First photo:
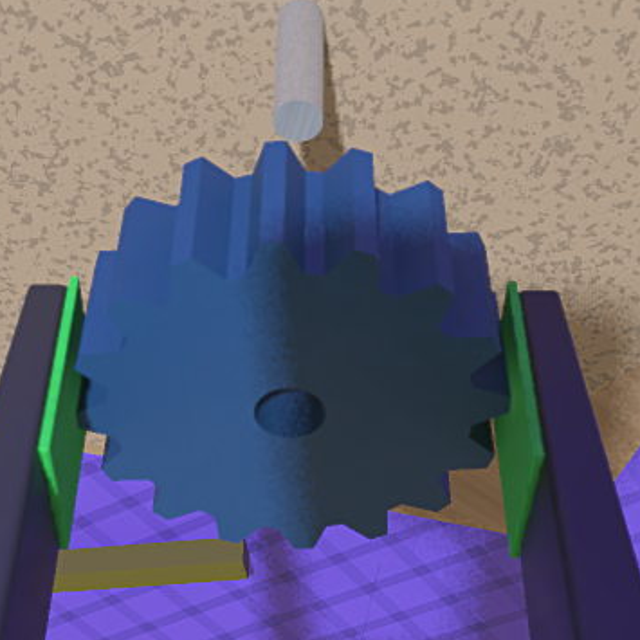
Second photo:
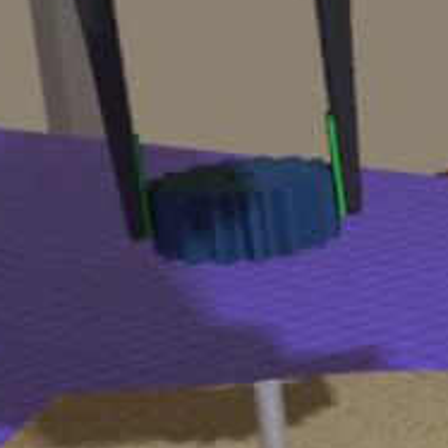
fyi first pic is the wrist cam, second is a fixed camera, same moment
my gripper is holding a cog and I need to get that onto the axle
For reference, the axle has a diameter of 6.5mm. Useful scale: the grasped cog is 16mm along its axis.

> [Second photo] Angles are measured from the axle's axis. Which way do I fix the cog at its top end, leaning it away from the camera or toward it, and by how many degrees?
Away from the camera, 2°
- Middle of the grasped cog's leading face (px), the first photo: [292, 308]
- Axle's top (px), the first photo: [297, 121]
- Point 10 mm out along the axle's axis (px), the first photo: [296, 168]
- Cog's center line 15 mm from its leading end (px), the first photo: [289, 405]
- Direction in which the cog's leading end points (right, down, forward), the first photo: [0.05, -0.69, 0.72]
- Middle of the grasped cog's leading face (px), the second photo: [248, 242]
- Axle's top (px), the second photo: [266, 383]
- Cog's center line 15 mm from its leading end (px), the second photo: [240, 180]
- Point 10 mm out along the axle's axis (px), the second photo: [261, 343]
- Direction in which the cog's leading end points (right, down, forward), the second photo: [0.08, 0.95, 0.32]
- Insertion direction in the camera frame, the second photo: [0.08, 0.96, 0.28]
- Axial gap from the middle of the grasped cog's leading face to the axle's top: 35 mm
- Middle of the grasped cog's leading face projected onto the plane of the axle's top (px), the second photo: [266, 383]
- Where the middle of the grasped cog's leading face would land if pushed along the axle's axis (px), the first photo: [297, 122]
